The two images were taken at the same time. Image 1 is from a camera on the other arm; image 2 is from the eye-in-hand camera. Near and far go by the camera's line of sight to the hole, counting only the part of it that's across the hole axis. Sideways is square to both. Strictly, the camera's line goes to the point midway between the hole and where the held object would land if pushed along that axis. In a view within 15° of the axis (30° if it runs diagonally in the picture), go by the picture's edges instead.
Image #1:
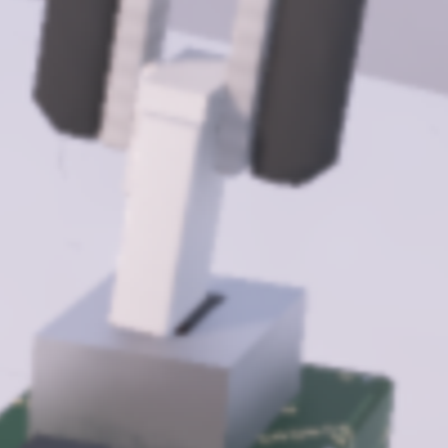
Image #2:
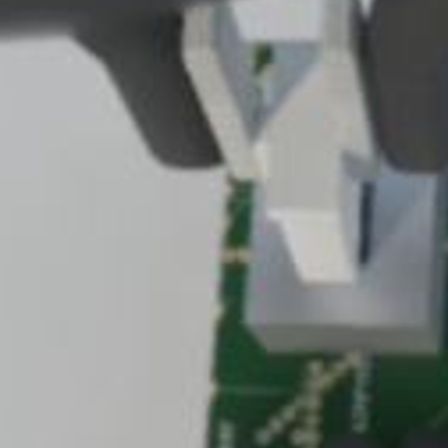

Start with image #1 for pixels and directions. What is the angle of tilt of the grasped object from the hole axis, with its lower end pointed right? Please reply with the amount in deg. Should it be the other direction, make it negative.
-5
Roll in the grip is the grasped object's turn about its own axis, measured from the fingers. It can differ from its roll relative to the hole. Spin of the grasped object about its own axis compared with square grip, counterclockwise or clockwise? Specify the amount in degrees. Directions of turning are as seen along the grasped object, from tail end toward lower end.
0 deg
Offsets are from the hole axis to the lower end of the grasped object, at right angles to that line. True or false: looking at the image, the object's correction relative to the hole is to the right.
True
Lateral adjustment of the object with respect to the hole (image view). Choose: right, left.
Right
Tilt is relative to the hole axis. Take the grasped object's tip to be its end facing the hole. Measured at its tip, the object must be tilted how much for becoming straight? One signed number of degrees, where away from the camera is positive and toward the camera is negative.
-2°
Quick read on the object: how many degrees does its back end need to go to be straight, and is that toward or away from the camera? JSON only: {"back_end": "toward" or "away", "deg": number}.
{"back_end": "away", "deg": 2}
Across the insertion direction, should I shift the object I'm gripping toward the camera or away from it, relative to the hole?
I should shift it away from the camera.
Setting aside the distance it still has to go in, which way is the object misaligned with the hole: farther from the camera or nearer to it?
Nearer
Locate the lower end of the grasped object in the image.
(158, 311)
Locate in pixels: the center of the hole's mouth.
(175, 311)
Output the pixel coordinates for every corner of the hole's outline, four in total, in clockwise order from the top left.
(120, 327), (167, 285), (229, 295), (184, 337)
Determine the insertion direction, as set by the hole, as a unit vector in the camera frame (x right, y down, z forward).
[-0.07, 0.96, 0.27]
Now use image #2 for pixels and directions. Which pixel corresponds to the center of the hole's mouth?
(343, 198)
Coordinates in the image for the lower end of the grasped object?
(331, 217)
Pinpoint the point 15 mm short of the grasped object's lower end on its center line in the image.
(311, 146)
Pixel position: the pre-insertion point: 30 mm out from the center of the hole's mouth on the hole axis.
(258, 30)
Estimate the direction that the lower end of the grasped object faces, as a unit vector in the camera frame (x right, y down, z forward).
[-0.01, 0.22, 0.98]
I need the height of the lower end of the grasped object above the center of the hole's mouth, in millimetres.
0 mm
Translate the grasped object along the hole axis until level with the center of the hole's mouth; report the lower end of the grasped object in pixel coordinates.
(332, 218)
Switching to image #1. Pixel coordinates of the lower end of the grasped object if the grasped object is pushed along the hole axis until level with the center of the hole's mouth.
(158, 315)
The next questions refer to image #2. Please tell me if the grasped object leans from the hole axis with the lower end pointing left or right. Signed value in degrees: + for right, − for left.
-4
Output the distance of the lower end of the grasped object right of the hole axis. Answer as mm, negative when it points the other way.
-2
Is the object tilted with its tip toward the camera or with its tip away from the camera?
It's tilted 3° with its tip away from the camera.
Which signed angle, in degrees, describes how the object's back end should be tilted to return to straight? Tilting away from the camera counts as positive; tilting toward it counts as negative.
+3°
